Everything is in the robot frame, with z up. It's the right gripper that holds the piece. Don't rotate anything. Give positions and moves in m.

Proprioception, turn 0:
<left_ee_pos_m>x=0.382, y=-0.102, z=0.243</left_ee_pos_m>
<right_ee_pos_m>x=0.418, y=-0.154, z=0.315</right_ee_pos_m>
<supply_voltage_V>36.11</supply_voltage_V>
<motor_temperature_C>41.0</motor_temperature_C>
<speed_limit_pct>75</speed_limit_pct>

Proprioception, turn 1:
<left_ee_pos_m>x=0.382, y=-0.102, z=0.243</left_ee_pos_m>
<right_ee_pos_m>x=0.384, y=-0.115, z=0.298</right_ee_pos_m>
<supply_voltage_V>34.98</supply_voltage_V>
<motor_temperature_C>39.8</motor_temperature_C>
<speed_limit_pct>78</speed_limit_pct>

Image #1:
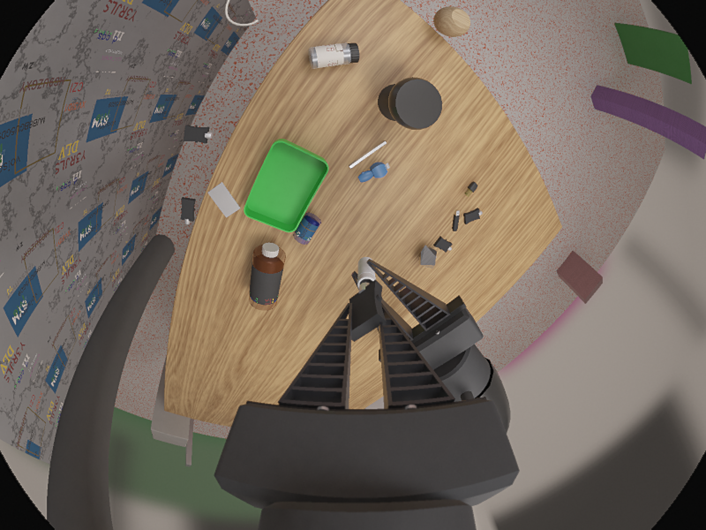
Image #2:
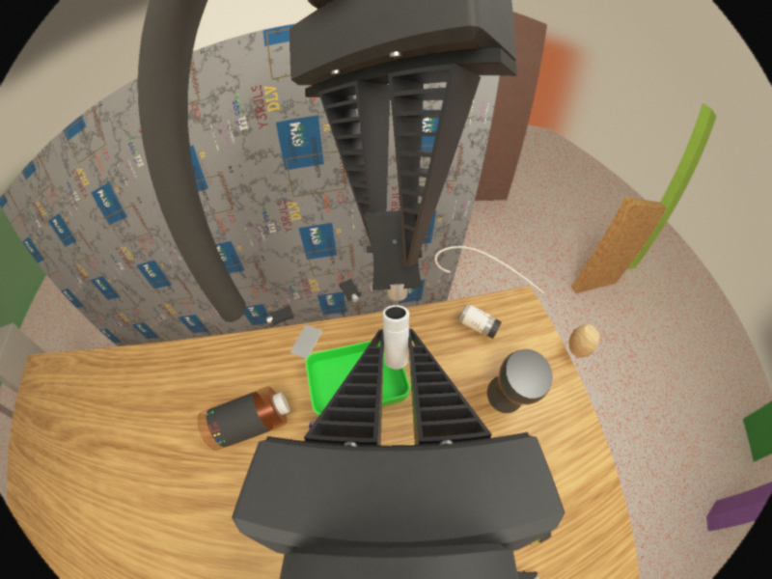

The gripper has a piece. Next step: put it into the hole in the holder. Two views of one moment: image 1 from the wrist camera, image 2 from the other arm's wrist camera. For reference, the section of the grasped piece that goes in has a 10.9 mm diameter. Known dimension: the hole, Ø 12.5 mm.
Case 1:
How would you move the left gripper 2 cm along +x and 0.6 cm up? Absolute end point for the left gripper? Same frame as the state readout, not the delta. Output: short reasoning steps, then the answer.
Now at x=0.382, y=-0.102, z=0.243
Move by x=0.020, y=0.000, z=0.006
x: 0.382 + 0.020 = 0.402
y: -0.102 + 0.000 = -0.102
z: 0.243 + 0.006 = 0.249
=> x=0.402, y=-0.102, z=0.249
